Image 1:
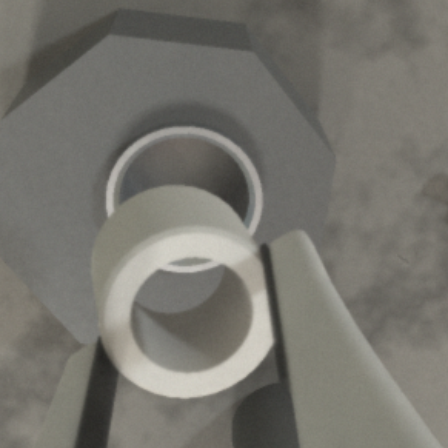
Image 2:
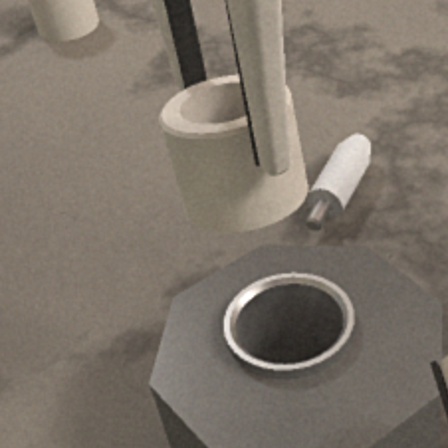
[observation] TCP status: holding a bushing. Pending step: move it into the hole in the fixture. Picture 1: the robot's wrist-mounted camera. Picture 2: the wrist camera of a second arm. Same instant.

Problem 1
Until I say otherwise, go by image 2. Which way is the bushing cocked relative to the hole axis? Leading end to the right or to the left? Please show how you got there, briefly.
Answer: Leading end at (246, 196)
20 mm back along its center line: (225, 110)
If it were straight, that would be at (232, 117)
The difference has a component of 6.0 px to the left
At about 5.13 px/mm, that's 6.0 / 5.13 = 1.2 mm
Its tail end leans asin(1.2 / 20) = 3° that way, so its leading end points to the right
Answer: Right

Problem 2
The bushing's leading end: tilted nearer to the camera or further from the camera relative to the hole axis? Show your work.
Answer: Leading end at (246, 196)
20 mm back along its center line: (225, 110)
If it were straight, that would be at (232, 117)
The difference has a component of 9.1 px further from the camera
At about 2.94 px/mm, that's 9.1 / 2.94 = 3.1 mm
Its tail end leans asin(3.1 / 20) = 9° that way, so its leading end points nearer to the camera
Answer: Nearer

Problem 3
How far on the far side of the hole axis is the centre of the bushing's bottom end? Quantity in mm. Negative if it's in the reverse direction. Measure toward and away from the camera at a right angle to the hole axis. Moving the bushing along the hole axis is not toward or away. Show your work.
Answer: Image 2: leading end at (246, 196), hole at (288, 319)
Image 1: leading end at (172, 262), hole at (184, 201)
Let g be the gap along the axis, d the offset away from image 2's camera, and s the offset to the right in image 2
s ≈ -5.2 mm
In image 2 it looks 26.7 mm out along the axis: 0.68 g + 0.73 d + 0.01 s = 26.7
In image 1 it looks -1.8 mm across the axis (right is positive): 0.99 d + 0.14 s = -1.8
Solving: g = 40.5 mm, d = -1.1 mm
Answer: -1.1

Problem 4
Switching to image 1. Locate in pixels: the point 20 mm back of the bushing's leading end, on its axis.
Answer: (190, 311)

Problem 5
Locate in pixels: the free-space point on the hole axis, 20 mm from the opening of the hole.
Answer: (183, 240)

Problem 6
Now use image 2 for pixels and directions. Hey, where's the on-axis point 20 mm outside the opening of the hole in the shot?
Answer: (280, 259)

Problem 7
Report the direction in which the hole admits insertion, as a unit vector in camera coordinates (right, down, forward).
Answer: [0.07, 0.67, 0.74]

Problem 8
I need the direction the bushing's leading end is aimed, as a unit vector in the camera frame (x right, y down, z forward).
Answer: [0.15, 0.76, 0.63]

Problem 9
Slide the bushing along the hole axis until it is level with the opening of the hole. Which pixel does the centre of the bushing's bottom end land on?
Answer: (268, 325)

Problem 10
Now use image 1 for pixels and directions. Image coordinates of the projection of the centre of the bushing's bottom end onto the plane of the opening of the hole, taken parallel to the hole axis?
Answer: (175, 178)

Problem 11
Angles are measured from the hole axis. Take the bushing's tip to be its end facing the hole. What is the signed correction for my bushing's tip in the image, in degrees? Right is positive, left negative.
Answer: 8°

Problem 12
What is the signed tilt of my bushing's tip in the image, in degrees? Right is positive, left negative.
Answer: -8°
